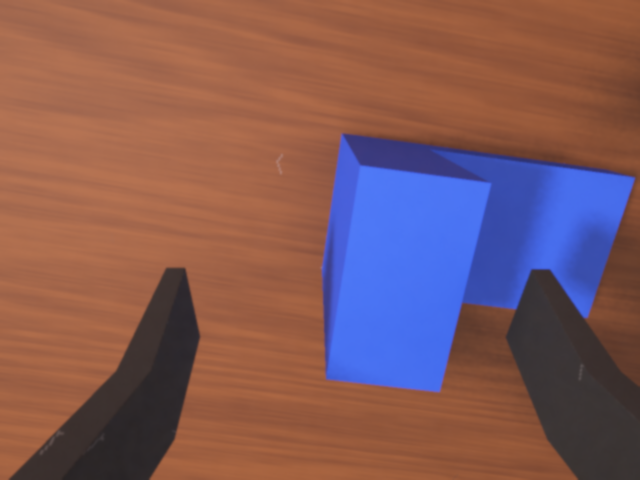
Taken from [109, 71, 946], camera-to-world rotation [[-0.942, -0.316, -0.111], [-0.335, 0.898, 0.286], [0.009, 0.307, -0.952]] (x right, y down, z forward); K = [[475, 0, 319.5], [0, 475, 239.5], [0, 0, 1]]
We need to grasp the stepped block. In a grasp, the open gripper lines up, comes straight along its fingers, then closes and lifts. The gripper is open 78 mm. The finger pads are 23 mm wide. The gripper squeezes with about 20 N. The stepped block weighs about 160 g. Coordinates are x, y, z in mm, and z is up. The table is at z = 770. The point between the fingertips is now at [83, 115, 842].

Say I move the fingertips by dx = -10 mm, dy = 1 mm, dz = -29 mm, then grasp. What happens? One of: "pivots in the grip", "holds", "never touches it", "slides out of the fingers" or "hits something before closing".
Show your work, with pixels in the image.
Open fingertips: [247, 273] and [505, 274]
Their height above the table: 43 mm
Way in: clear.
The fingers overlap it by 36 mm from their tips.
Width at the pads: 32 mm
Once gripped, the pads press on it head-on.
Weight: about 160 g
Center of mass: [430, 235]
The pads can hold that.
Answer: holds
